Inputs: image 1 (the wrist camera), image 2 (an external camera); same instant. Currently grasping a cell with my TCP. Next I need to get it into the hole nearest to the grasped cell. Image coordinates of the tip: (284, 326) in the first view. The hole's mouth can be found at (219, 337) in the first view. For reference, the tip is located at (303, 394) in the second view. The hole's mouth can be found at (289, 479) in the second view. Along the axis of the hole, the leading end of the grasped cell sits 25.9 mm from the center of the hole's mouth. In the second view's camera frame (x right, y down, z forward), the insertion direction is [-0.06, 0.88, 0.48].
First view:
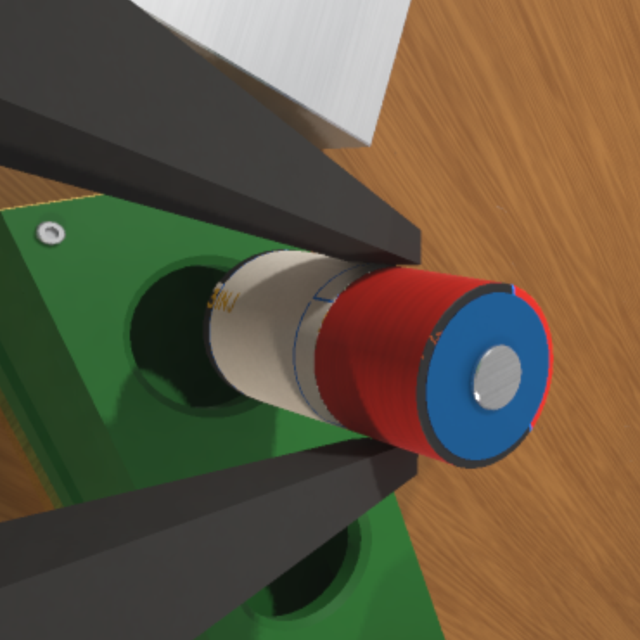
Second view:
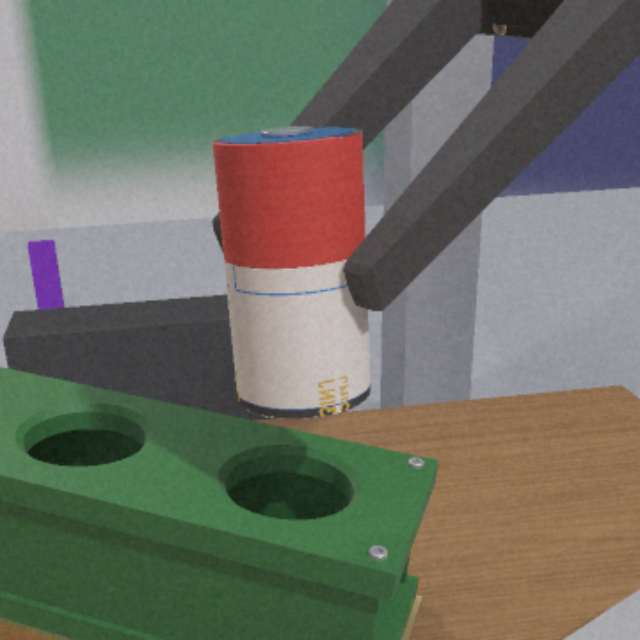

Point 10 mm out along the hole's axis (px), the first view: (243, 337)
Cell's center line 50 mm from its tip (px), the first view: (449, 366)
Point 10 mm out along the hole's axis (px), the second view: (292, 446)
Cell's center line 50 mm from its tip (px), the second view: (290, 186)
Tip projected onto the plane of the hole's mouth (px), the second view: (296, 483)
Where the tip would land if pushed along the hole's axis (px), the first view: (219, 326)
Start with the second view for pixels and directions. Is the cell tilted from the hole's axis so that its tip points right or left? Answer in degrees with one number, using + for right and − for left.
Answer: +8
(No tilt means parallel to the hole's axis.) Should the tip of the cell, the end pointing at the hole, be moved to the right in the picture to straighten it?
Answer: No
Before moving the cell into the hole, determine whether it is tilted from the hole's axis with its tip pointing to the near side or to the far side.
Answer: Near side
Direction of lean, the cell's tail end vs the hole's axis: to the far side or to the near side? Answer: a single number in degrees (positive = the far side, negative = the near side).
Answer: +4
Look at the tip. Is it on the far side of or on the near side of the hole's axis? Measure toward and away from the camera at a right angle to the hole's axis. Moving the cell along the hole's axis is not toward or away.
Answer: Near side
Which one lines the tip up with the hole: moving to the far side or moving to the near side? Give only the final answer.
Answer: Far side
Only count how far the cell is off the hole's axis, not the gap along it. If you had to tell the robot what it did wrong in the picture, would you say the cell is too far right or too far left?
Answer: I'd say it's too far right.
